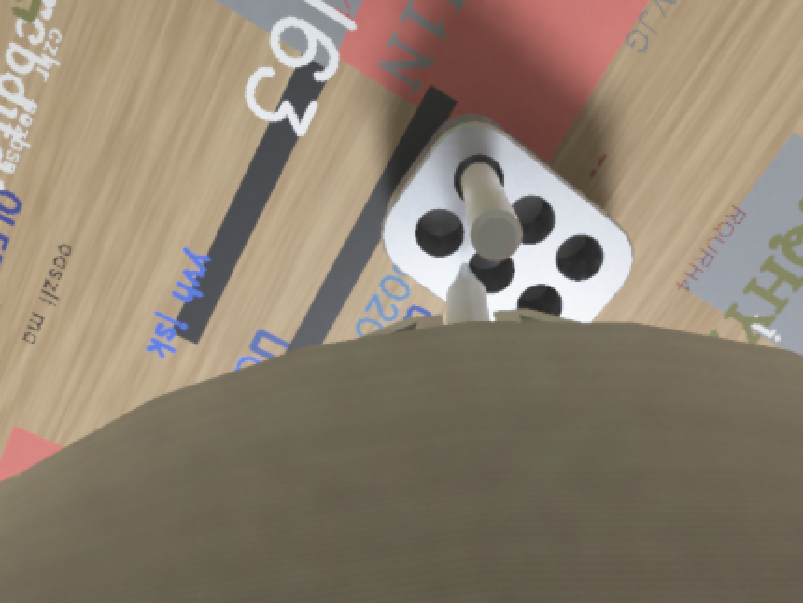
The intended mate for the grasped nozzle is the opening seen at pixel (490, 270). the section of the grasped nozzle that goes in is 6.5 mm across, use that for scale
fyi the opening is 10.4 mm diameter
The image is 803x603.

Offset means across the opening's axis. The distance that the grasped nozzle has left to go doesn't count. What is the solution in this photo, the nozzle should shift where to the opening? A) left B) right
B
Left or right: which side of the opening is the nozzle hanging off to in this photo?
left
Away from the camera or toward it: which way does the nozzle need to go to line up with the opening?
away
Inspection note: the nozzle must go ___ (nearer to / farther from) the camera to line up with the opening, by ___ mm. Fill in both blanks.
Farther from, 3.0 mm
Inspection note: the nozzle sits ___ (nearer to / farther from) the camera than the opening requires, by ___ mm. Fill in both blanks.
Nearer to, 3.0 mm
